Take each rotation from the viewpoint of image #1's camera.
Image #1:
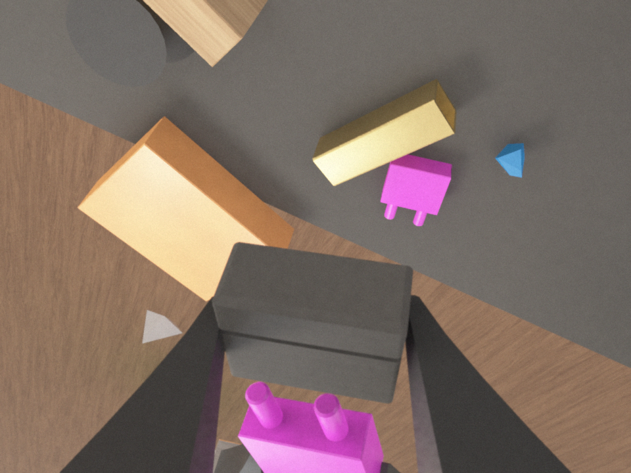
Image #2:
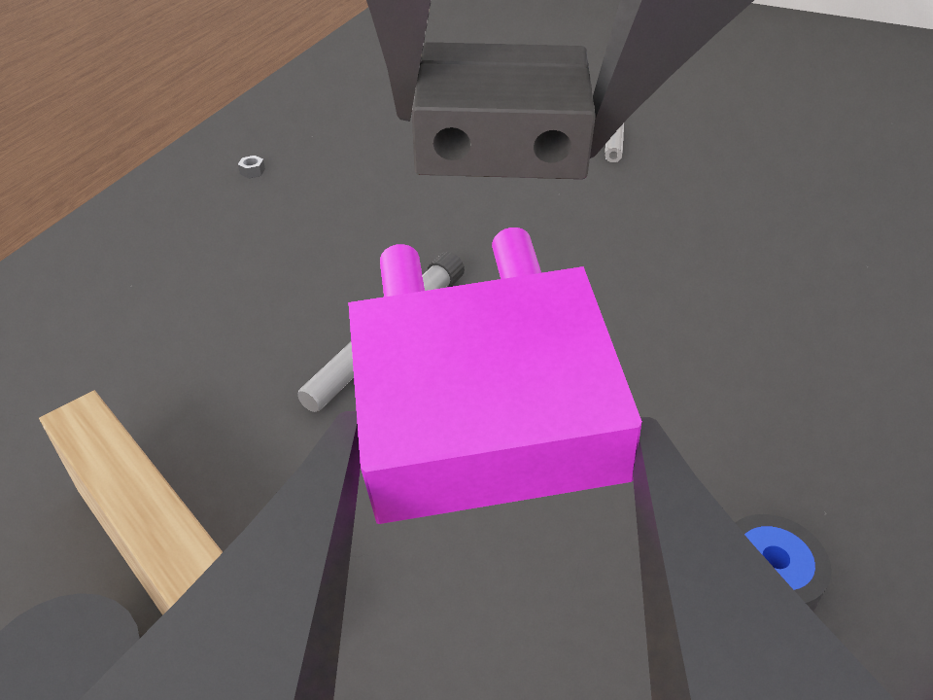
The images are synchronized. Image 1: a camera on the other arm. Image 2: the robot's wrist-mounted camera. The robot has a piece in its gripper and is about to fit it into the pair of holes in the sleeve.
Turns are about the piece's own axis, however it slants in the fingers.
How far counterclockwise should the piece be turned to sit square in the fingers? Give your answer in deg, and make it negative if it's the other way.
3.0
